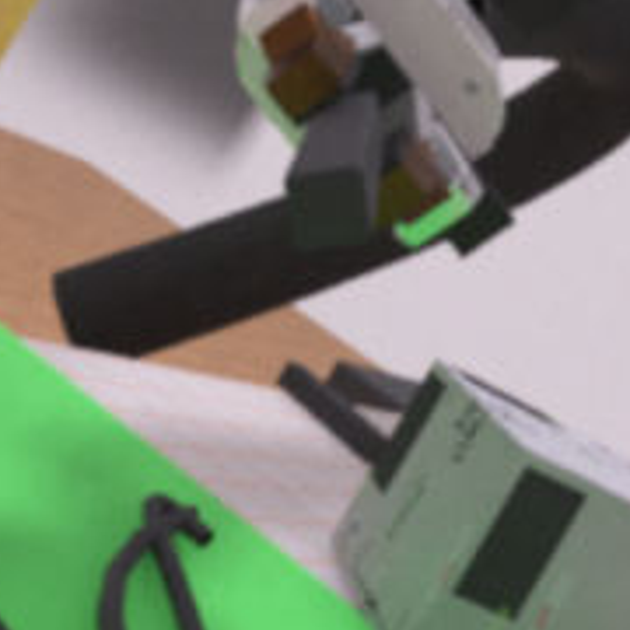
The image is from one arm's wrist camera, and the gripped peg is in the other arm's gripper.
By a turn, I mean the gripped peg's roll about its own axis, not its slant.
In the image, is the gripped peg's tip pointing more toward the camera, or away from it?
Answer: Toward
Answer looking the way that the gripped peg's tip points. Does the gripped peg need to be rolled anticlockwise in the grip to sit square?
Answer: No
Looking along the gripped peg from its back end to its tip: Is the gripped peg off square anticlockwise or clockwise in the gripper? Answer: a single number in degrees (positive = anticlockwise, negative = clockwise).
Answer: +28
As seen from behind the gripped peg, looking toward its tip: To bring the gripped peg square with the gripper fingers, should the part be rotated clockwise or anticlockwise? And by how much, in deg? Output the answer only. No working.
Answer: 28° clockwise
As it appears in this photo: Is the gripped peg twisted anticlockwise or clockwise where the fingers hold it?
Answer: Clockwise
